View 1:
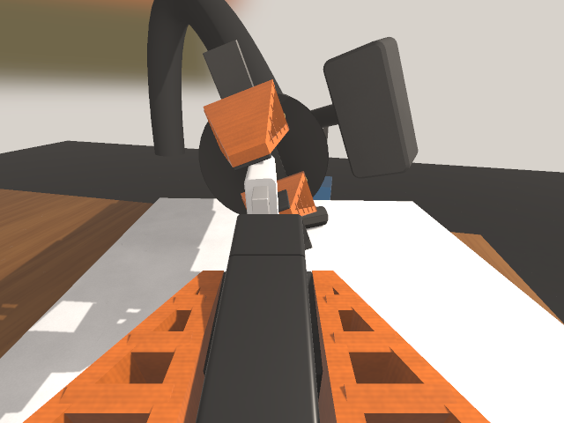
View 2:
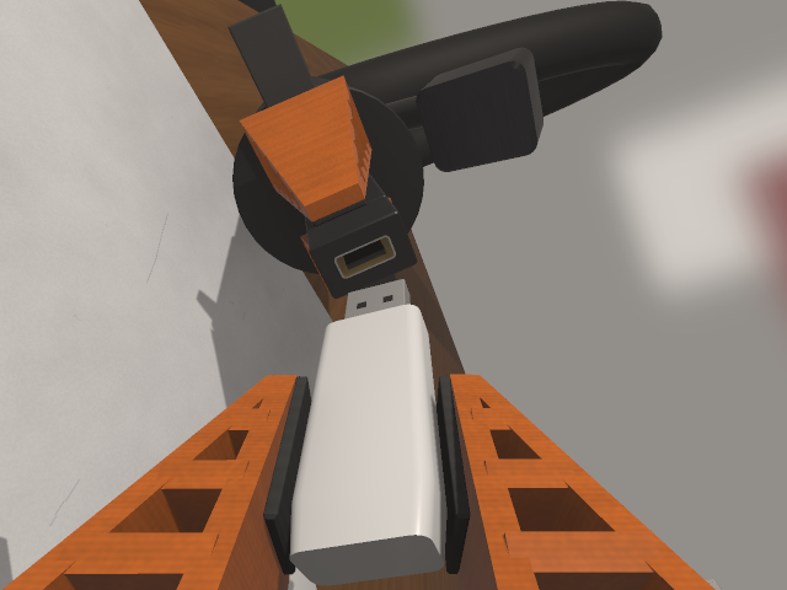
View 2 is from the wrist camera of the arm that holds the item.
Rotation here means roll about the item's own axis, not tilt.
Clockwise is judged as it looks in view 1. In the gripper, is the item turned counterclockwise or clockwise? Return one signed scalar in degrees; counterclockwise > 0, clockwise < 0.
-17

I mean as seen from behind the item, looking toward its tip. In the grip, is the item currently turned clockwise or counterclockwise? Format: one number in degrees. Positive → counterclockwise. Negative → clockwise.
17

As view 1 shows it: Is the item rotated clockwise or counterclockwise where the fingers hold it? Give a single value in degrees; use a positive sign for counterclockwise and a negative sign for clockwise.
-17

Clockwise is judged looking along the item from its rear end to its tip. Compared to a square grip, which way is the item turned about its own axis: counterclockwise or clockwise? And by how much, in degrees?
17° counterclockwise
